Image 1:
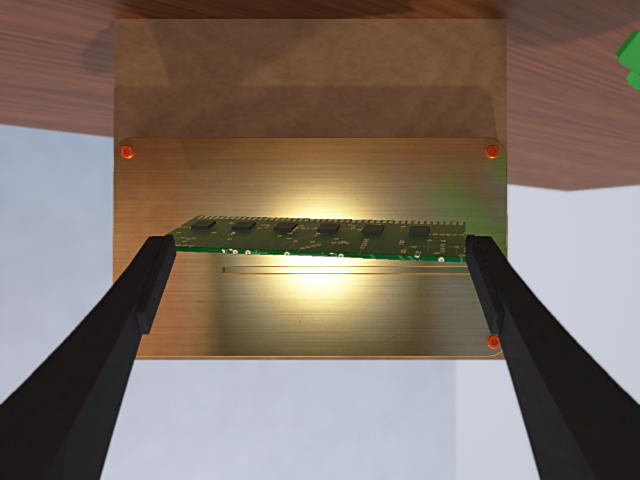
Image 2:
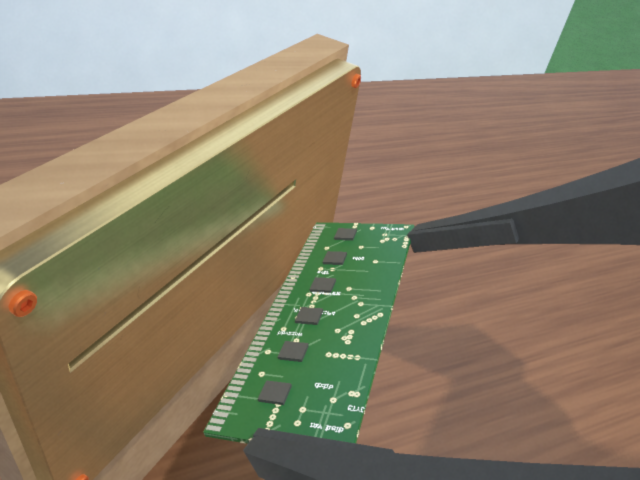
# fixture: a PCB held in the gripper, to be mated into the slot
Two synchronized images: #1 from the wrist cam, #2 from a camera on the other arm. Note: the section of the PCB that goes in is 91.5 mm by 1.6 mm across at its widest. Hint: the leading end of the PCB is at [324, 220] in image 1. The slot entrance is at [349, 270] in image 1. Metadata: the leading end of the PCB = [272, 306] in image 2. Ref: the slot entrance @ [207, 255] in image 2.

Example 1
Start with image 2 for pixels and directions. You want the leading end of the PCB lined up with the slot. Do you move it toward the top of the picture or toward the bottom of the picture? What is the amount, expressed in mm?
Up, 3.9 mm
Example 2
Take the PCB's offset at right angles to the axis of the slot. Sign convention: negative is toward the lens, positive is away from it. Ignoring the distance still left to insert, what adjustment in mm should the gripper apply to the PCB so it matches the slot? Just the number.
-18.8
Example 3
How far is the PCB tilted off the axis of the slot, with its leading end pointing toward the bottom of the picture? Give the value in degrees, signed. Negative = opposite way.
21.9
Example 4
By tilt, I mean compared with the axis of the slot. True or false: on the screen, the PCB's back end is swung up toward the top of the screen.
True
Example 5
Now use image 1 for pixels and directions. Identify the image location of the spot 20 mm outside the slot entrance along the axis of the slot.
[352, 271]
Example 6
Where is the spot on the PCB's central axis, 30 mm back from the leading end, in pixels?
[301, 247]
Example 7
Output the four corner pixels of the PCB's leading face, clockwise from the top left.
[204, 215], [458, 221], [458, 226], [204, 220]
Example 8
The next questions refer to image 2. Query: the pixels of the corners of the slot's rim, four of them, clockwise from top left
[76, 358], [292, 182], [291, 188], [78, 364]
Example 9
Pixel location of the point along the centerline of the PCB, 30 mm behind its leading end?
[370, 313]
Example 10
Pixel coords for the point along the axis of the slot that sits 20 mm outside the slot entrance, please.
[266, 287]
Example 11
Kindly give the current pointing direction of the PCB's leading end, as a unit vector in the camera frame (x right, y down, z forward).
[-0.95, -0.03, 0.32]
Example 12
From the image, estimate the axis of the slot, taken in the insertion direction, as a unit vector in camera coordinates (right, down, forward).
[-0.86, -0.41, 0.31]
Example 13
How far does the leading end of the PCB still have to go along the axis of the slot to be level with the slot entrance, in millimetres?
17.4 mm
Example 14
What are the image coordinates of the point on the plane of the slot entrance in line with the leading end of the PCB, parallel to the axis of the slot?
[225, 280]
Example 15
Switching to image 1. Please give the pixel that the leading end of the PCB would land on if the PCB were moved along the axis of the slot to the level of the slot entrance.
[324, 223]
